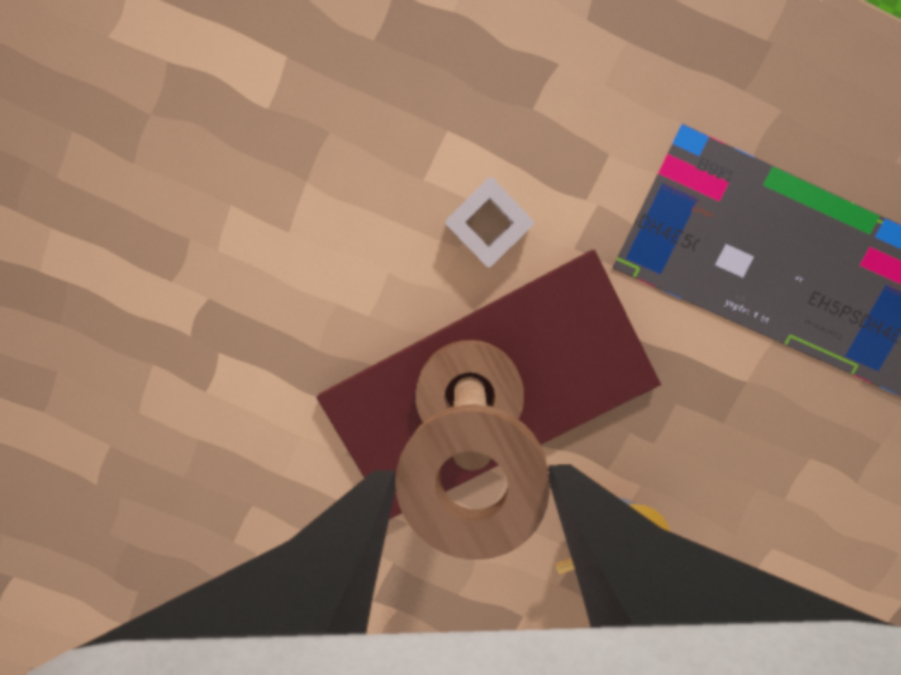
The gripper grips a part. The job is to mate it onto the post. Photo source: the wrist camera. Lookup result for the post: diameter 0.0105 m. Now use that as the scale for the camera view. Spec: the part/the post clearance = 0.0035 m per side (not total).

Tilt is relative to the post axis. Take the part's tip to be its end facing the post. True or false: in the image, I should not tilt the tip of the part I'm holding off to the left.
False
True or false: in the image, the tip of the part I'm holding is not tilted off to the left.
True
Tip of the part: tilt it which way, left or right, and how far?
6° to the left
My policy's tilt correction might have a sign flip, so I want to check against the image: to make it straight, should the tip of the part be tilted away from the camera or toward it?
The tip should be tilted toward the camera.
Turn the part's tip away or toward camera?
toward
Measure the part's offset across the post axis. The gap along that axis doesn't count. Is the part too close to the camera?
No.
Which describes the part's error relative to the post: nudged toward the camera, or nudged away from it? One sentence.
It's nudged away from the camera.
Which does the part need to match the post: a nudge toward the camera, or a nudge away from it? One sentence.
It needs a nudge toward the camera.
